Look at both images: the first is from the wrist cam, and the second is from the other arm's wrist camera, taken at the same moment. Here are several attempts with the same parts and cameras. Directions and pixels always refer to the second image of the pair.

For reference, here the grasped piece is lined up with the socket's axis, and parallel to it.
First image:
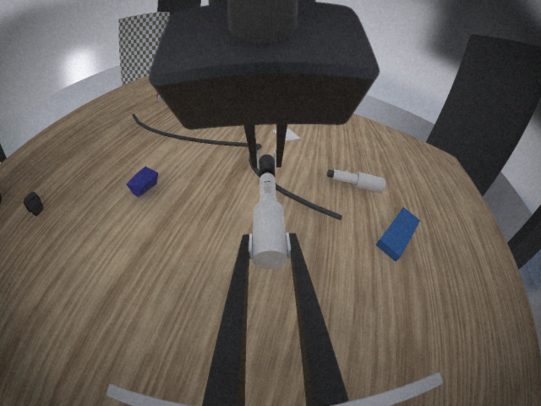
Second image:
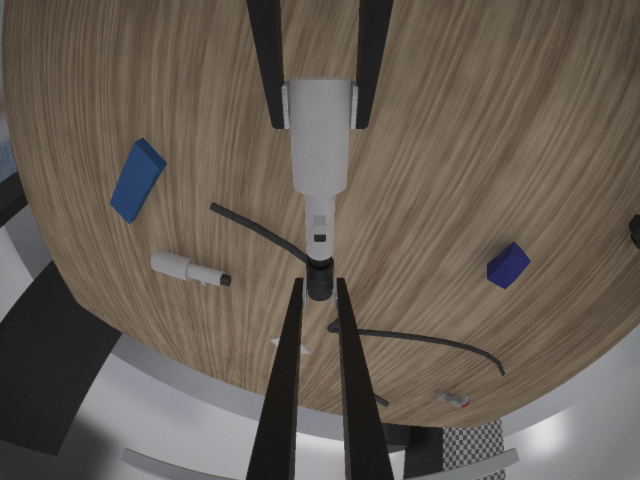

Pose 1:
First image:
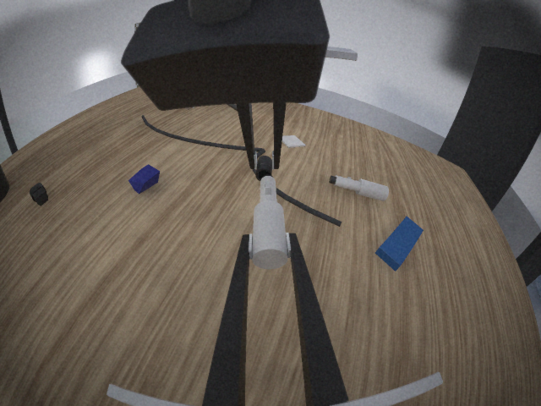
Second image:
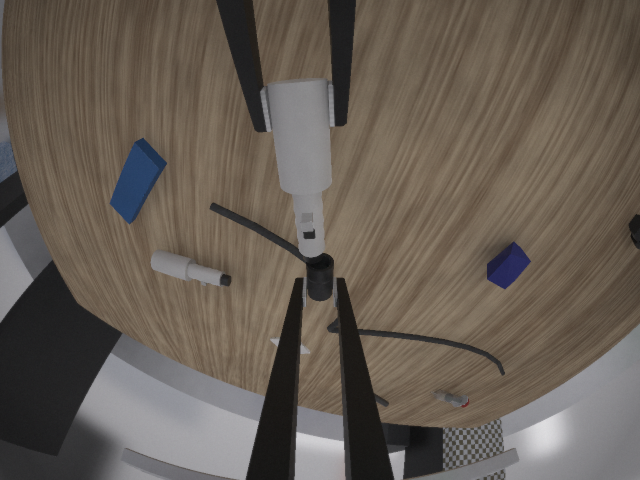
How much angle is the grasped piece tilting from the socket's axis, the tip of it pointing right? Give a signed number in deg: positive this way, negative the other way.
3
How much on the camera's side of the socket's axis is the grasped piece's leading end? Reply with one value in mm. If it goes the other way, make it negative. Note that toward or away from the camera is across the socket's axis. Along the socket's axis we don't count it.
-3
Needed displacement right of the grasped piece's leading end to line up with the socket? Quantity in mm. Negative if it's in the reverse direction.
4

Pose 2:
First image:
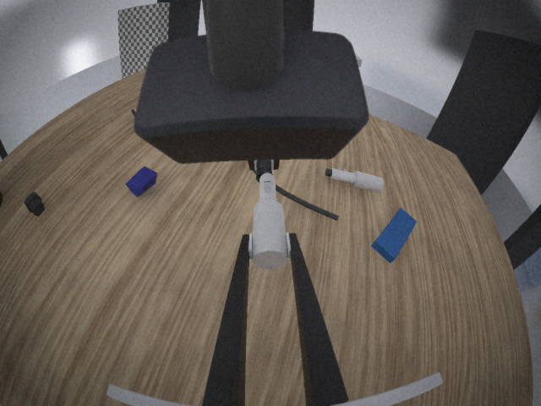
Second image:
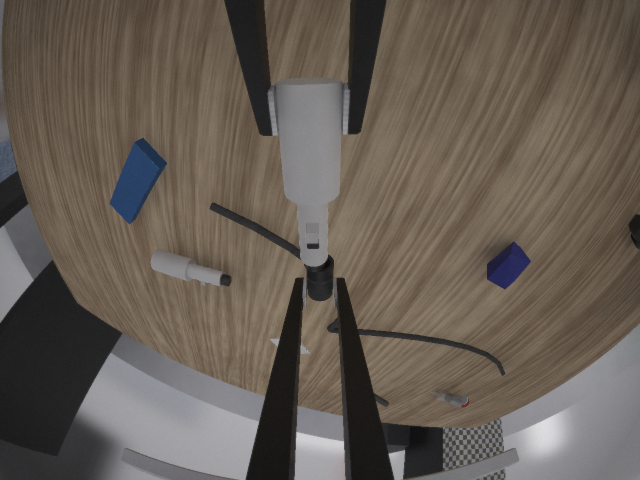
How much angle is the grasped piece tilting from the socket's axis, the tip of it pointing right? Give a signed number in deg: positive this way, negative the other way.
1
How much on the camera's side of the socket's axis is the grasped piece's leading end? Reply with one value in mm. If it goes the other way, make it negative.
3
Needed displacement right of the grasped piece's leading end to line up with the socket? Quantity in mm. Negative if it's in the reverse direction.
3

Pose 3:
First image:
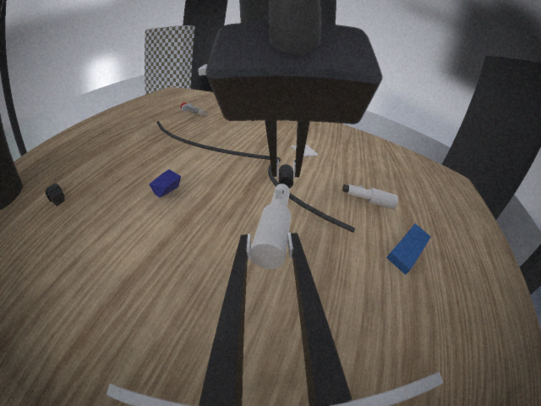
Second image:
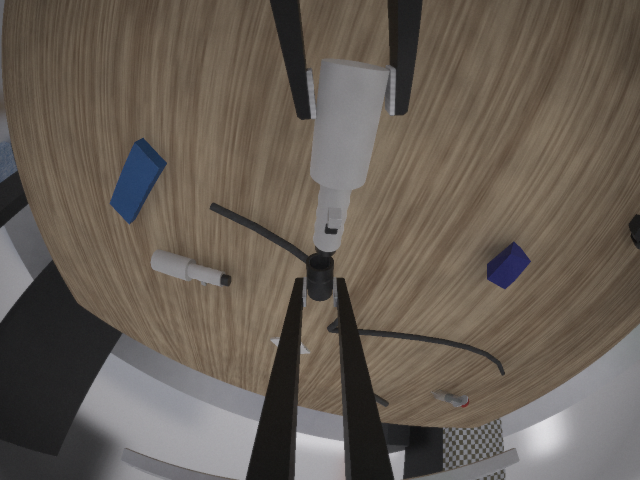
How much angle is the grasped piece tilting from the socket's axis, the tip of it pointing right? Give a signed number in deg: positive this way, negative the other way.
-6
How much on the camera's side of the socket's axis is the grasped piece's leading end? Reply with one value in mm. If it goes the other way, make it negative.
0
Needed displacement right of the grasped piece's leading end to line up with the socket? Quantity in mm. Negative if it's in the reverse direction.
-3
